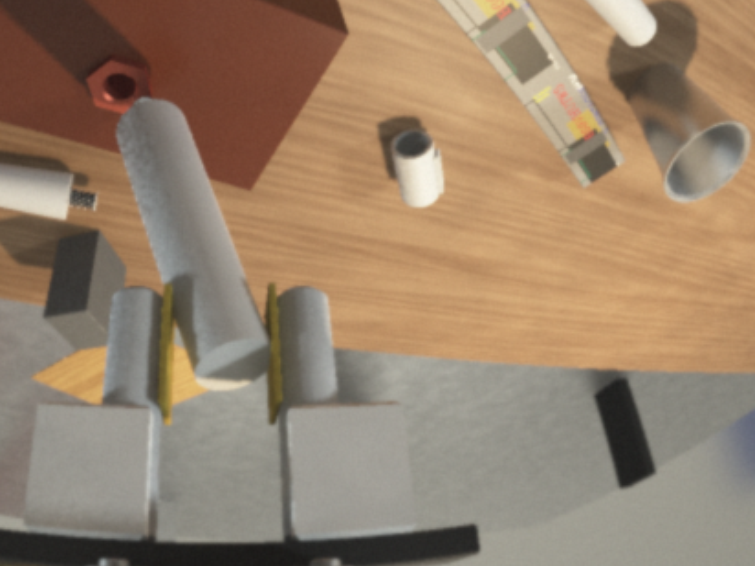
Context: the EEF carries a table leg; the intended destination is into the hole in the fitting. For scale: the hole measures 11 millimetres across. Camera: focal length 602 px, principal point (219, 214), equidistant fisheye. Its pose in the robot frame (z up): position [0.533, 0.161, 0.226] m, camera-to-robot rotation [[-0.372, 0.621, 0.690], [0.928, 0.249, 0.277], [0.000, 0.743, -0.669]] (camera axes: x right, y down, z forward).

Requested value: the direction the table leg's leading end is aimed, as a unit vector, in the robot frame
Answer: [0.22, -0.20, -0.95]
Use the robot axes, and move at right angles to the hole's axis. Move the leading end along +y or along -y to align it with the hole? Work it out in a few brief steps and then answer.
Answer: Move right ≈ -9.7 mm, along [-0.14, 0.99, 0.00]
Move farther from the camera ≈ -4.1 mm, along [0.99, 0.14, 0.00]
y: -9.7 × 0.99 + -4.1 × 0.14 = -10.2 mm
Answer: -y
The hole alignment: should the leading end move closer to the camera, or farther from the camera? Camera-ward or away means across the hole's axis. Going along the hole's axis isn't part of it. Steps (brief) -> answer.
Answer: Leading end at (144, 110), hole at (119, 88)
Gap along the axis ≈ 4.1 mm
Pushed straight in, it lands at (145, 102)
Its miss has a component of 9.4 px farther from the camera
Scale that way ≈ 2.32 px/mm
Offset = 9.4 / 2.32 = 4.1 mm
Answer: Closer
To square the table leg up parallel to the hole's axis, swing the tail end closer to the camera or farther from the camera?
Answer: Farther
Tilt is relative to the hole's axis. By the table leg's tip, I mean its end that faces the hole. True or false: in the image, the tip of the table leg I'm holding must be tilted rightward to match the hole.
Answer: True
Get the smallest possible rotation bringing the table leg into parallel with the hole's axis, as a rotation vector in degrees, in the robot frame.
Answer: [12, 13, 0]
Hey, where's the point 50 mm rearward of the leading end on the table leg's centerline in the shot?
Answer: (175, 198)
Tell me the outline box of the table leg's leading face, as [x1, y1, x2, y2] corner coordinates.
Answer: [130, 97, 158, 122]
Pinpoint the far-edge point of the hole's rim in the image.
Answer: (117, 101)
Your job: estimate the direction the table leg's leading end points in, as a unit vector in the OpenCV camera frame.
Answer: [-0.27, -0.62, 0.74]
